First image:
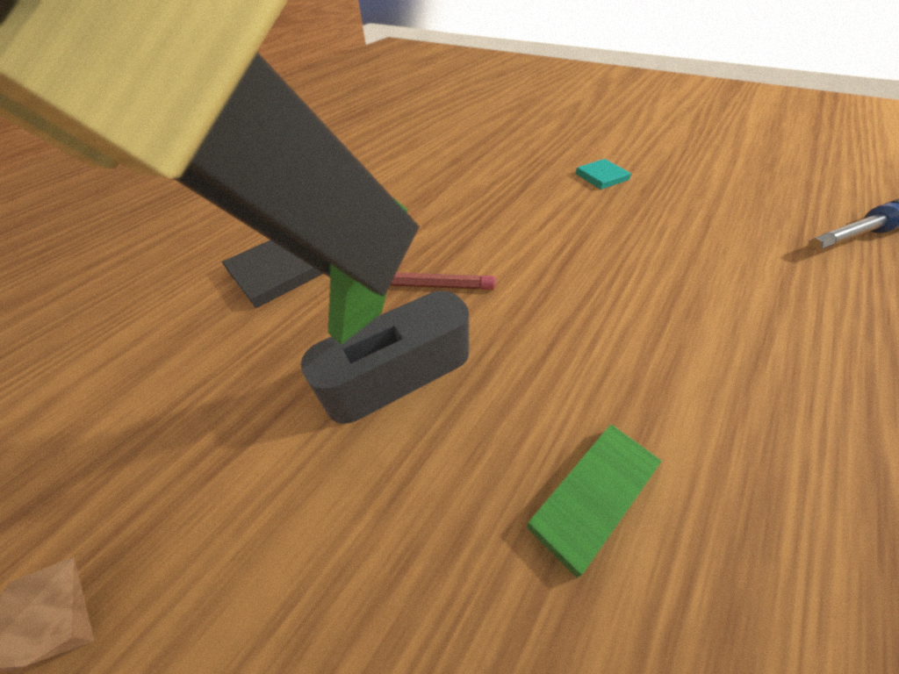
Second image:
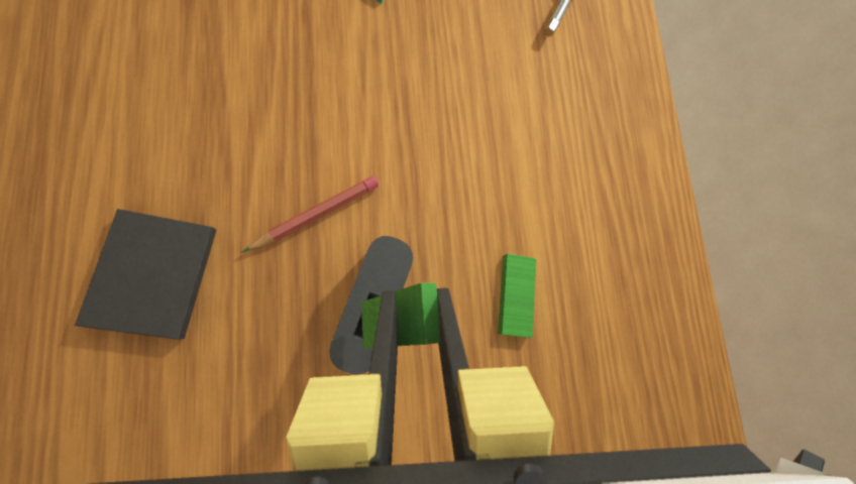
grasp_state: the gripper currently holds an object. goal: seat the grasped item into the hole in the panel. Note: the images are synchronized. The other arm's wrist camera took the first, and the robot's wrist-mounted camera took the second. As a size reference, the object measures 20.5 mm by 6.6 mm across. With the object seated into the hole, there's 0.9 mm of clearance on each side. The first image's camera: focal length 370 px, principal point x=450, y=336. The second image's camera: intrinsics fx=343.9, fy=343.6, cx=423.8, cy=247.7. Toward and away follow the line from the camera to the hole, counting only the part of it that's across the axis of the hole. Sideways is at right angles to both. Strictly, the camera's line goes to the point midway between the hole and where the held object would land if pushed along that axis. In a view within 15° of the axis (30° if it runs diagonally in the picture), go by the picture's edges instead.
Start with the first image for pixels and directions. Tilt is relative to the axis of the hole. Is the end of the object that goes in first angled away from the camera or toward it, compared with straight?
away

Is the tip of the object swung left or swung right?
It's swung left.

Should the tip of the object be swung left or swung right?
It should be swung right.

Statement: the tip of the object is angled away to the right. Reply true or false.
false

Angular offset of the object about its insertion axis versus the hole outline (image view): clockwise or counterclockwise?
counterclockwise

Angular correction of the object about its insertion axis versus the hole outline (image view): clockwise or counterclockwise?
clockwise

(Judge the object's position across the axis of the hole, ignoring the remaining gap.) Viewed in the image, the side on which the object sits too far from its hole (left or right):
Left
